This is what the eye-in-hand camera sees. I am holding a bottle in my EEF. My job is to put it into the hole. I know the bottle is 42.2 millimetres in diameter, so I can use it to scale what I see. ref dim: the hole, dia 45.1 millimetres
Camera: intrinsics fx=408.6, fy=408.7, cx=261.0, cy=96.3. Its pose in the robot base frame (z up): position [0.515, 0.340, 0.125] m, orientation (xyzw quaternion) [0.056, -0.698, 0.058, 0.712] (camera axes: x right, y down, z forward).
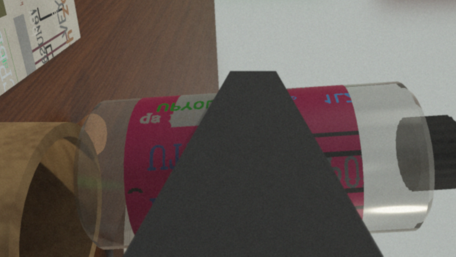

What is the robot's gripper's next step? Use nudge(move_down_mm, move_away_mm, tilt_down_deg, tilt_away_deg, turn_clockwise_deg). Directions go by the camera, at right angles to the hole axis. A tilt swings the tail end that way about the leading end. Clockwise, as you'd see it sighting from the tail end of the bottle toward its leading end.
nudge(12.5, -4.2, 3, 3, 0)
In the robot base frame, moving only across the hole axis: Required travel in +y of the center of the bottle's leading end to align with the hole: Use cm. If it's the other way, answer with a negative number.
1.22
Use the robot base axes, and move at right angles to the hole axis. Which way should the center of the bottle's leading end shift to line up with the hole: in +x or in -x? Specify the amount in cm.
0.51 cm +x
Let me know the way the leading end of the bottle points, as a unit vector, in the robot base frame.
[-0.05, 0.06, -1.00]
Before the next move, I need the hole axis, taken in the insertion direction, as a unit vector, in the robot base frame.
[0.00, 0.00, -1.00]
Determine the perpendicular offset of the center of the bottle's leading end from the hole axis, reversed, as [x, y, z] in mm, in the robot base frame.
[5.1, 12.2, 0.0]
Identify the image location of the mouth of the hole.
x=66, y=218
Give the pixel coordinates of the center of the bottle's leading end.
x=104, y=172
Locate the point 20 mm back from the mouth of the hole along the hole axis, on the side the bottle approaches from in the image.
x=139, y=218
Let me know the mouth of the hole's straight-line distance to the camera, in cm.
12.8 cm
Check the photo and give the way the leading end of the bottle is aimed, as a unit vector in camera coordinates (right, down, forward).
[-1.00, 0.07, 0.02]
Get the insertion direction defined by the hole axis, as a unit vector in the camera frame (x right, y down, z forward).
[-1.00, 0.00, -0.02]
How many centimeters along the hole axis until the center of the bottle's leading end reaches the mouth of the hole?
0.80 cm
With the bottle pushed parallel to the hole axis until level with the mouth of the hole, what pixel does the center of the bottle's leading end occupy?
x=77, y=173
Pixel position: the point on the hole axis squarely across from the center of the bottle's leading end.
x=95, y=218
